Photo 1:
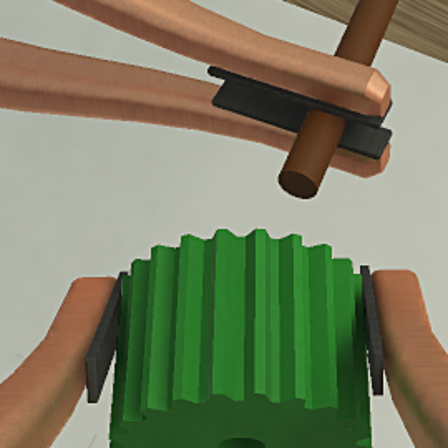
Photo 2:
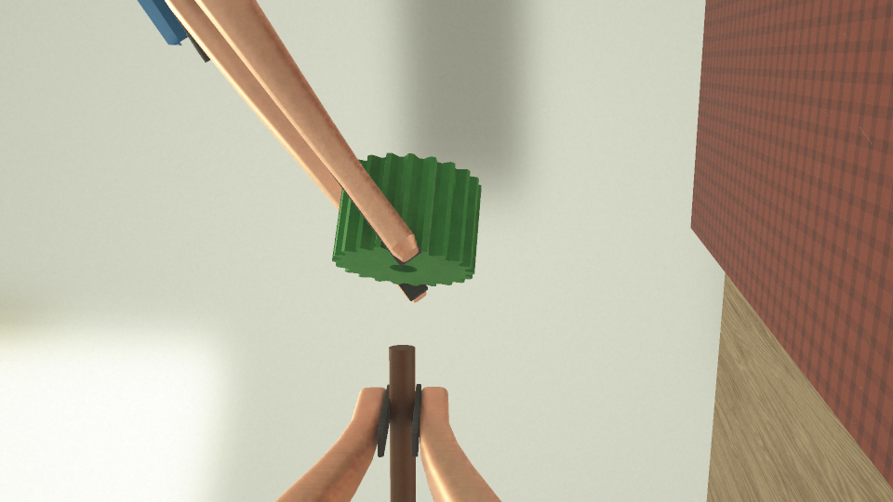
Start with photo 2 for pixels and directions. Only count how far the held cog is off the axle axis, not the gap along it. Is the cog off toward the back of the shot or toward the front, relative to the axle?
Toward the front
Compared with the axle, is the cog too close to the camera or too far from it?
Too close
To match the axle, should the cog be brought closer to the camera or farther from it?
Farther
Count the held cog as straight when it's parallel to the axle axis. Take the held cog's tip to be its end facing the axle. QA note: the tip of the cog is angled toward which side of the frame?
Left
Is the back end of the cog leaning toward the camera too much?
No
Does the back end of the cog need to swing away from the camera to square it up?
No
